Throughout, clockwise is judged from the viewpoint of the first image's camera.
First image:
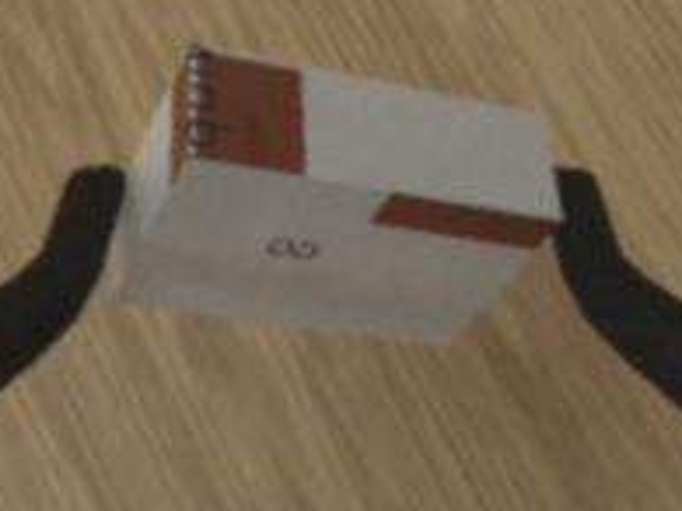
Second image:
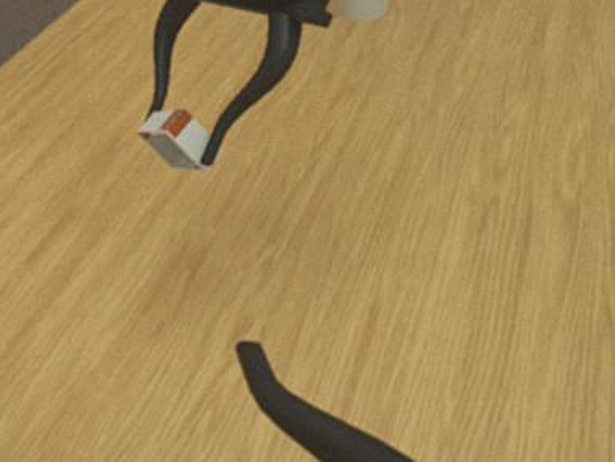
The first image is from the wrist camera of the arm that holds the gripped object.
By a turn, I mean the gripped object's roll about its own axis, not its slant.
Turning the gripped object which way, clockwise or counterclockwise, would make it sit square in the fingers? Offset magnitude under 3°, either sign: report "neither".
counterclockwise
